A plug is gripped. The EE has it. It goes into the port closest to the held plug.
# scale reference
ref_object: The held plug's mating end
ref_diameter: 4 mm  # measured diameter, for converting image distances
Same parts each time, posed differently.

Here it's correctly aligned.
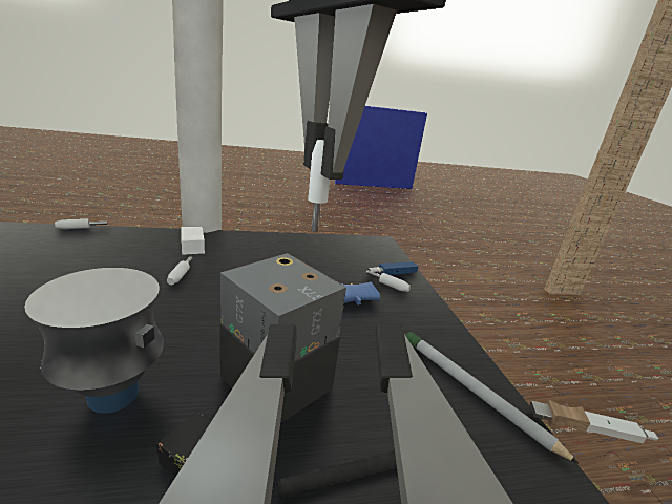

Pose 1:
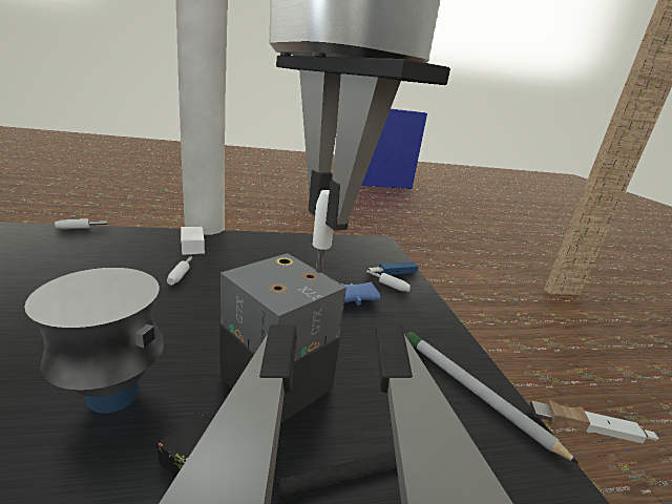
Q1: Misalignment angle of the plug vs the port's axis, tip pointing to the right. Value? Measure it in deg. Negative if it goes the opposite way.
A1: 0

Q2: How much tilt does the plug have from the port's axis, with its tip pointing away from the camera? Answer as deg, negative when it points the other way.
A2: 6
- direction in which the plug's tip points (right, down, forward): [-0.11, 0.85, 0.51]

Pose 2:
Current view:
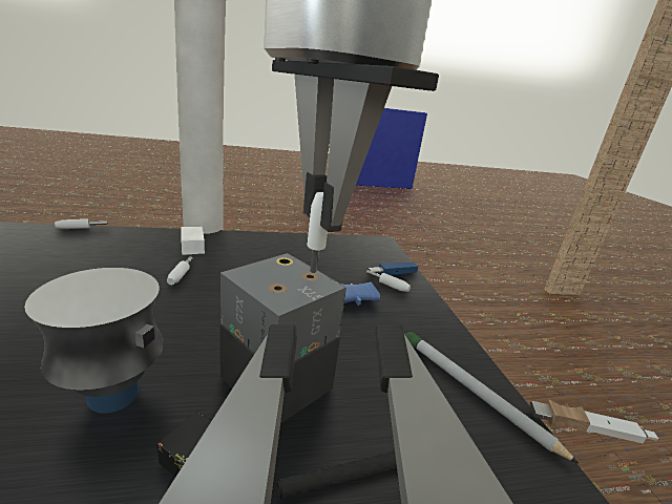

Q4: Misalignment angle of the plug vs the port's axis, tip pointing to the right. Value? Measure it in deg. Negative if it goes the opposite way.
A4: -1

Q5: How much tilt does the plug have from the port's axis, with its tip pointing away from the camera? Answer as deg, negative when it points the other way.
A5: 7
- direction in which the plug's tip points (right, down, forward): [-0.13, 0.85, 0.51]

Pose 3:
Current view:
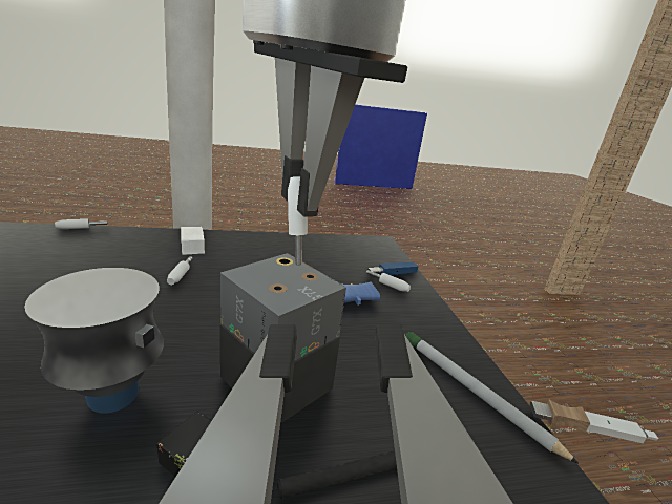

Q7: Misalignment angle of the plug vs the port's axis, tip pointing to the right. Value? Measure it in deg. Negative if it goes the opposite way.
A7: 6

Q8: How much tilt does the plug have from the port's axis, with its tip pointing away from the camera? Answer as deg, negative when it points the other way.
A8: -10
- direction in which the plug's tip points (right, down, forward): [0.00, 0.97, 0.25]

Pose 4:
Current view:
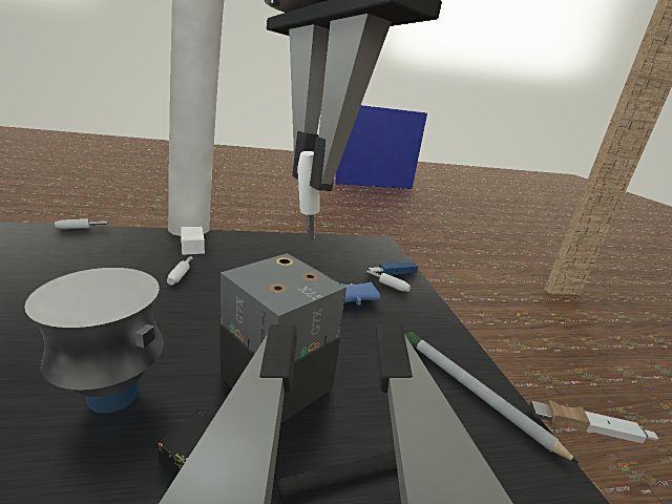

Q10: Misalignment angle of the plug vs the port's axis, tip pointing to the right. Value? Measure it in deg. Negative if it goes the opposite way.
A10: 7

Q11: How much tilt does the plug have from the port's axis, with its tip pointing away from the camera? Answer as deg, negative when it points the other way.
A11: 10
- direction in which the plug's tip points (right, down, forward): [0.00, 0.83, 0.56]
